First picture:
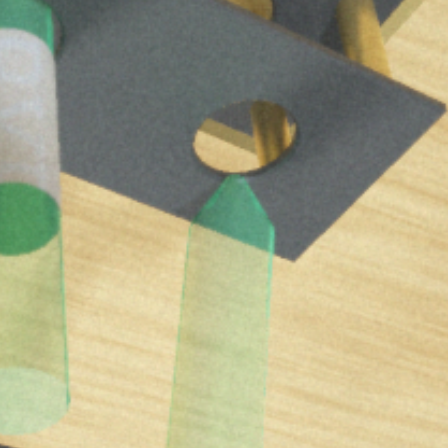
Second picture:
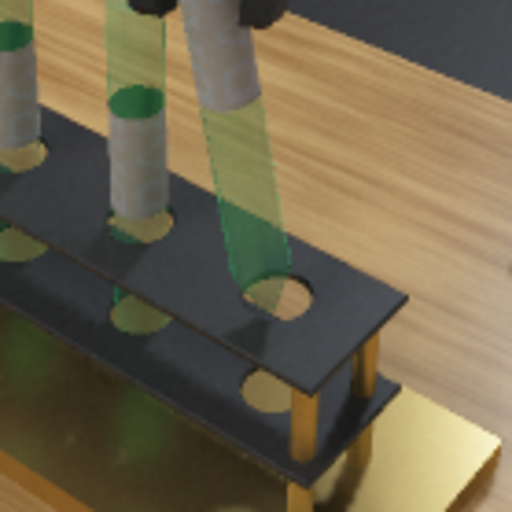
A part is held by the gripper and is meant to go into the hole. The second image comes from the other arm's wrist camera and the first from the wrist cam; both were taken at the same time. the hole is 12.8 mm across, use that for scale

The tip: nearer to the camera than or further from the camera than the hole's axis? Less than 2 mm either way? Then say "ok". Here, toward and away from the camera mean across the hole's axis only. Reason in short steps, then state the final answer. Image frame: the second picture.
The second picture: tip at [268, 307], hole at [277, 294]
The first picture: tip at [234, 182], hole at [245, 143]
Let g be the gap along the axis, d the offset away from the second picture's camera, and s the offset to the right in the second picture
s ≈ -1.6 mm
In the second picture it looks -2.3 mm out along the axis: 0.72 g + 0.69 d = -2.3
In the first picture it looks 4.6 mm out along the axis: 0.68 g - 0.73 d + 0.07 s = 4.6
Solving: g = 1.6 mm, d = -5.0 mm
Final answer: Nearer

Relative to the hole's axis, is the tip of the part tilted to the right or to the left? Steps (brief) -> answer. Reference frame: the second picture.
Tip at [268, 307]
50 mm back along its center line: [227, 82]
If it were straight, that would be at [273, 88]
The difference has a component of 46.8 px to the left
At about 5.97 px/mm, that's 46.8 / 5.97 = 7.8 mm
Its tail end leans asin(7.8 / 50) = 9° that way, so its tip points to the right
Final answer: Right

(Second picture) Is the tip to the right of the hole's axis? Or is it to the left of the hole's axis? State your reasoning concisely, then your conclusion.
Tip at [268, 307], hole at [277, 294]
Gap along the axis ≈ 1.5 mm
Pushed straight in, it lands at [268, 314]
Its miss has a component of 8.6 px to the left
Scale that way ≈ 5.44 px/mm
Offset = 8.6 / 5.44 = 1.6 mm
Final answer: Left

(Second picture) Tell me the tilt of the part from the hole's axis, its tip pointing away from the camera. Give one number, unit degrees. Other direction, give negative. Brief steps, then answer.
If it were straight, the part would be seen about 46° from end-on
It's seen about 49° from end-on
Its tail end leans 49 - 46 = 3° further from the camera, so its tip points nearer to the camera
Final answer: -3
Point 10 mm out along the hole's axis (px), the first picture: [254, 199]
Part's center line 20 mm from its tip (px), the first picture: [225, 296]
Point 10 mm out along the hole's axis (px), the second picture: [278, 254]
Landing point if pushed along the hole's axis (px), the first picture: [233, 174]
